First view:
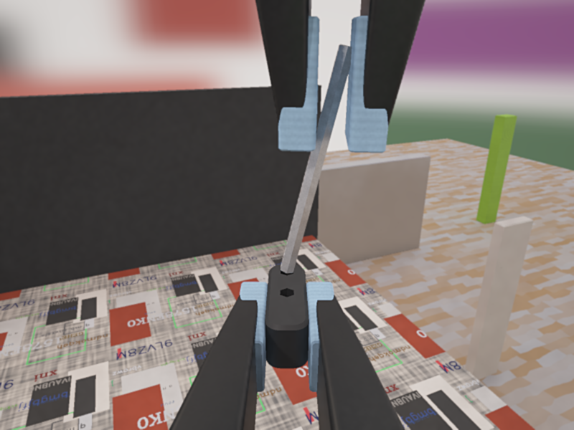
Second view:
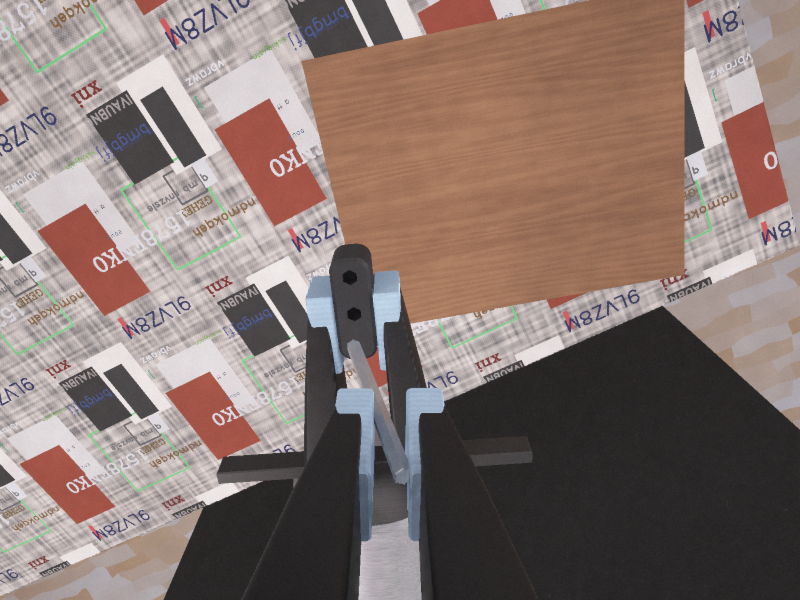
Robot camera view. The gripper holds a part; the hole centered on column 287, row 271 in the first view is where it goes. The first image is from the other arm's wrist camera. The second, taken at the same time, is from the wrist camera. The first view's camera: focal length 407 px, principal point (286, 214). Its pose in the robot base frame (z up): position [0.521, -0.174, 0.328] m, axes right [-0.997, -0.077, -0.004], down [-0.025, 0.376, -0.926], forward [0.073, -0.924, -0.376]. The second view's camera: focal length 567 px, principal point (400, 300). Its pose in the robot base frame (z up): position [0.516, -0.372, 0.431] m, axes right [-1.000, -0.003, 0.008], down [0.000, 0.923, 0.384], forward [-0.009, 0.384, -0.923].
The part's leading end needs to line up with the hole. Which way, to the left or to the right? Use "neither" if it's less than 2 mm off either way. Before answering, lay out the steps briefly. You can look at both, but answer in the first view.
Tip at (286, 270), hole at (287, 271)
Gap along the axis ≈ 12.2 mm
Pushed straight in, it lands at (286, 302)
Its miss has a component of 0.3 px to the left
Scale that way ≈ 2.86 px/mm
Offset = 0.3 / 2.86 = 0.1 mm
Answer: neither
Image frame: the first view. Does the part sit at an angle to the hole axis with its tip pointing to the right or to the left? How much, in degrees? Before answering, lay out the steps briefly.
Tip at (286, 270)
50 mm back along its center line: (329, 113)
If it were straight, that would be at (286, 108)
The difference has a component of 42.7 px to the right
At about 3.72 px/mm, that's 42.7 / 3.72 = 11.5 mm
Its back end leans asin(11.5 / 50) = 13° that way, so its tip points to the left
Answer: left, 13°
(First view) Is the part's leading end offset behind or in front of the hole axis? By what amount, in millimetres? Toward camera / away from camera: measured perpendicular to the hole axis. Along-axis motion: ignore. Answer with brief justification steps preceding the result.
The first view: tip at (286, 270), hole at (287, 271)
The second view: tip at (353, 345), hole at (349, 277)
Let g be the gap along the axis, d the offset away from the first view's camera, and s the offset to the right in the first view
s ≈ -0.1 mm
In the first view it looks 0.5 mm out along the axis: 0.86 g + 0.52 d = 0.5
In the second view it looks 21.8 mm out along the axis: 0.37 g - 0.89 d - 0.26 s = 21.8
Solving: g = 12.3 mm, d = -19.4 mm
Answer: in front, 19.4 mm
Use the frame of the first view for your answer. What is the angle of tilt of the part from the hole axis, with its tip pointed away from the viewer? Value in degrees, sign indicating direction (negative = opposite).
-1
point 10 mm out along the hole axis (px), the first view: (287, 247)
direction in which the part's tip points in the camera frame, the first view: [-0.23, 0.90, 0.37]
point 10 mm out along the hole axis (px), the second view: (347, 289)
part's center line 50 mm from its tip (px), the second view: (386, 432)
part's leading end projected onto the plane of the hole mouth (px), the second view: (355, 328)
